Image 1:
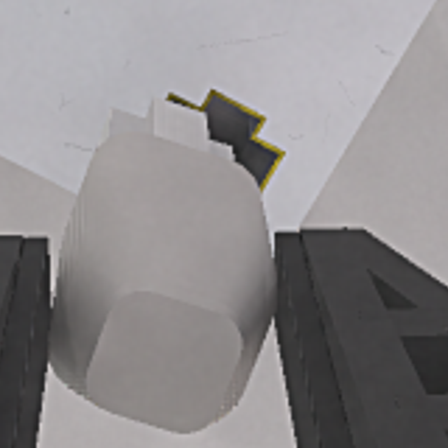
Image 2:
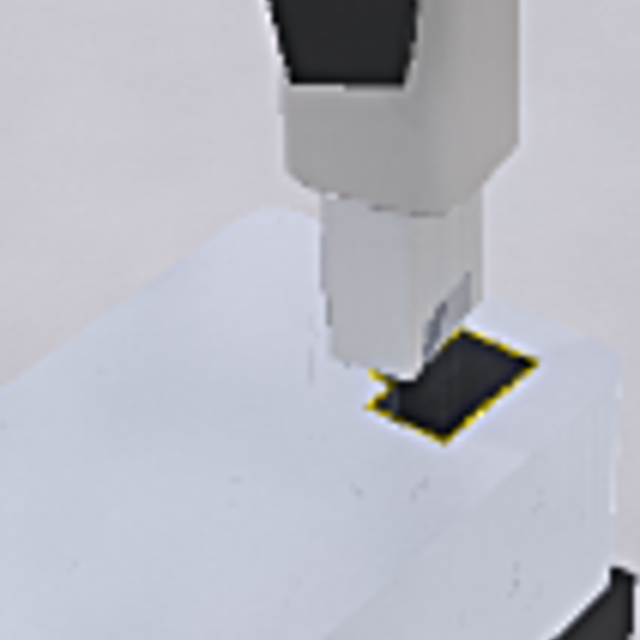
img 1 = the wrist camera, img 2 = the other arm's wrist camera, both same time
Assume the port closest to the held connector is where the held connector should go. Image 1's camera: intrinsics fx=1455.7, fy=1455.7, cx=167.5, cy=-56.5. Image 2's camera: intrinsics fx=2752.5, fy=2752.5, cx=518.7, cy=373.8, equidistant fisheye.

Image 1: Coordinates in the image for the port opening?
[209, 155]
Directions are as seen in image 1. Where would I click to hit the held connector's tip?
[159, 158]
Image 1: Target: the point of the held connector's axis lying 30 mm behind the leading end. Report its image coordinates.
[162, 306]
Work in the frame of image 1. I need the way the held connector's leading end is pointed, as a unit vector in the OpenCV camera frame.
[-0.01, -0.21, 0.98]
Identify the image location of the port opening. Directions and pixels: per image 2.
[454, 384]
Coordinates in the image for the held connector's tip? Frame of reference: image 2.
[407, 331]
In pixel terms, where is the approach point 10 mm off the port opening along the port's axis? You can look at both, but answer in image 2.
[454, 278]
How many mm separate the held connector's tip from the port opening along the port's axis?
8 mm
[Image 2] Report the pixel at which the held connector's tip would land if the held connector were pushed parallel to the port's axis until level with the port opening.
[408, 418]
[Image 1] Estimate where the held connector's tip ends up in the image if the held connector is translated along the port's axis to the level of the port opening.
[160, 127]
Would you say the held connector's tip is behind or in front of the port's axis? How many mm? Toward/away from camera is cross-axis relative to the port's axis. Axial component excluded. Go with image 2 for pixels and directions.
In front, 4 mm
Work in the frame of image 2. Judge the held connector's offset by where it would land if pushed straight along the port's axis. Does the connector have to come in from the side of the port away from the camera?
No
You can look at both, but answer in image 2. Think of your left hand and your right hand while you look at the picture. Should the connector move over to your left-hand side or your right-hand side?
It should move over to the right-hand side.
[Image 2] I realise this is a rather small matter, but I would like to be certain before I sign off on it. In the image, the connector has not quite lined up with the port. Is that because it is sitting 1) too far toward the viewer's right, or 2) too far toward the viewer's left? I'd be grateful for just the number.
2
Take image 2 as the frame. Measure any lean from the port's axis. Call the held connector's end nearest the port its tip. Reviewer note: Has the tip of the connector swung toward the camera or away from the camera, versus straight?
The tip has swung 2° toward the camera.
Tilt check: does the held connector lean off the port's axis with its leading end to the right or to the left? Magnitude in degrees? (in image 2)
Right, 1°
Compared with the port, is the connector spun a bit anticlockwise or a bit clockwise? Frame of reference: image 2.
anticlockwise
